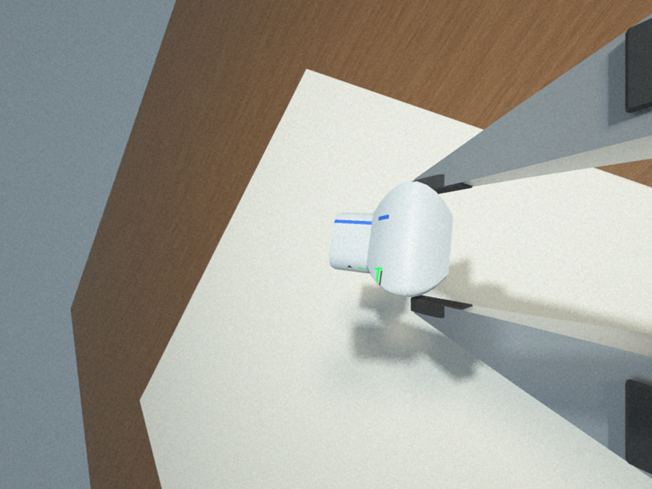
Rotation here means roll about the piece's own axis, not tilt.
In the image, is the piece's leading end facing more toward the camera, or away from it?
away

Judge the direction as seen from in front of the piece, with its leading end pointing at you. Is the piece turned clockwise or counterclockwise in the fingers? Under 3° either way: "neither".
counterclockwise

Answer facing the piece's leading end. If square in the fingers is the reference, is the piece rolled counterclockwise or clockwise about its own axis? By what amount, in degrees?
counterclockwise, 11°
